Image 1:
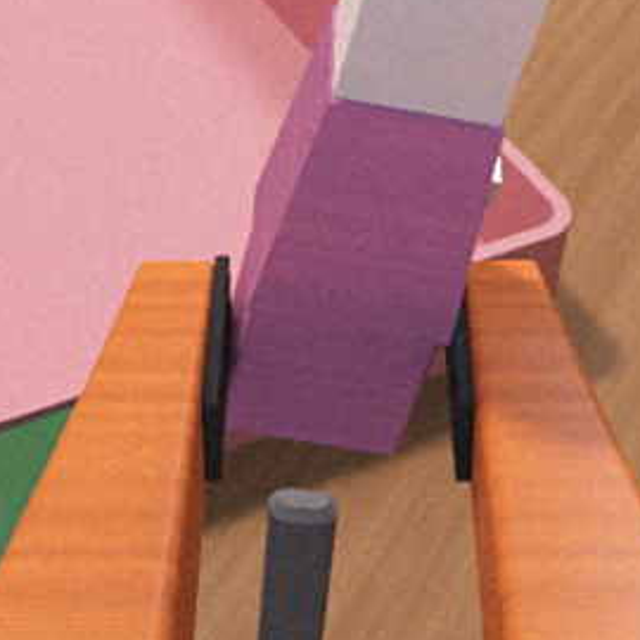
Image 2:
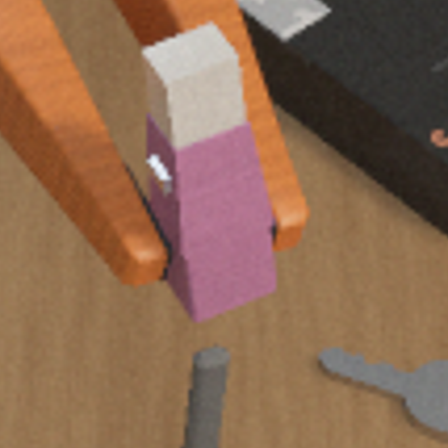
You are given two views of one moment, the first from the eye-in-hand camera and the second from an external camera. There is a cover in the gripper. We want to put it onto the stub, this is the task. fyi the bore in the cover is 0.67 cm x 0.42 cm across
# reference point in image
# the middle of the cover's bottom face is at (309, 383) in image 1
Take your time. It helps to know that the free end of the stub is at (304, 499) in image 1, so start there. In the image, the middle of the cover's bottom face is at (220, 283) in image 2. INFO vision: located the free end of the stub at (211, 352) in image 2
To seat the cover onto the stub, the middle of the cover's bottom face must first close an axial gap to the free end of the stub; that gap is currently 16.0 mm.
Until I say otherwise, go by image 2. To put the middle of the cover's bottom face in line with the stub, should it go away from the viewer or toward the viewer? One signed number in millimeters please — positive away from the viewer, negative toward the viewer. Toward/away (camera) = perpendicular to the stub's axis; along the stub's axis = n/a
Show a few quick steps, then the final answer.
Image 2: leading end at (220, 283), stub at (211, 352)
Image 1: leading end at (309, 383), stub at (304, 499)
Let g be the gap along the axis, d the offset away from image 2's camera, and s the offset to the right in image 2
s ≈ -0.1 mm
In image 2 it looks 11.6 mm out along the axis: 0.67 g + 0.75 d = 11.6
In image 1 it looks 9.8 mm out along the axis: 0.66 g - 0.66 d + 0.35 s = 9.8
Solving: g = 16.0 mm, d = 1.1 mm
Final answer: -1.1

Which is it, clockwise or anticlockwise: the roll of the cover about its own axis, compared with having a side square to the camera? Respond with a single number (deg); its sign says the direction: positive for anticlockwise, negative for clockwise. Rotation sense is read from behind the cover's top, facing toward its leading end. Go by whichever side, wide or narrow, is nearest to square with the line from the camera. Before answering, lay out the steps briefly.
Across its leading end, its midline runs from (178, 300) to (261, 266)
Square to the camera, that would run from (173, 289) to (266, 277)
So it's rolled about 20° anticlockwise
Final answer: +20

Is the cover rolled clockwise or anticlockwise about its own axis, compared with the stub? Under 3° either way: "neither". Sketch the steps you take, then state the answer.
Across its leading end, its midline runs from (178, 300) to (261, 266)
Matched to the stub, that would run from (177, 299) to (262, 266)
So it's rolled about 1° anticlockwise
Final answer: neither

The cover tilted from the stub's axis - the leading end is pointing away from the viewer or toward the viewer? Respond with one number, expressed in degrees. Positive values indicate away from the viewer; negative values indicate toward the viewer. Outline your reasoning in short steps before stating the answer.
If it were straight, the cover would be seen about 43° from end-on
It's seen about 44° from end-on
Its top leans 44 - 43 = 1° away from the viewer, so its leading end points toward the viewer
Final answer: -1

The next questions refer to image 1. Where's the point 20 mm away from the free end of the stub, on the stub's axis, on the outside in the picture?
(319, 341)

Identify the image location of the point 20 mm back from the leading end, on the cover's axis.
(363, 226)

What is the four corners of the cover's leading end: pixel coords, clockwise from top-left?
(226, 311), (396, 339), (396, 457), (216, 429)

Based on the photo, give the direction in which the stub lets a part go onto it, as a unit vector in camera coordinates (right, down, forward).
[-0.08, 0.78, 0.62]

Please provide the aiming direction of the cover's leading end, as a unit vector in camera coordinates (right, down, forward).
[-0.22, 0.69, 0.69]

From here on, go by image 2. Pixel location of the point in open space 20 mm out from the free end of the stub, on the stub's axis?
(221, 272)

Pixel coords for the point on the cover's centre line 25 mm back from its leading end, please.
(205, 174)

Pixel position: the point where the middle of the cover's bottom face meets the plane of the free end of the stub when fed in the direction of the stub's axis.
(212, 347)

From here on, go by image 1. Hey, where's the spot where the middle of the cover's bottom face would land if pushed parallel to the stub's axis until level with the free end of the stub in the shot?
(297, 507)
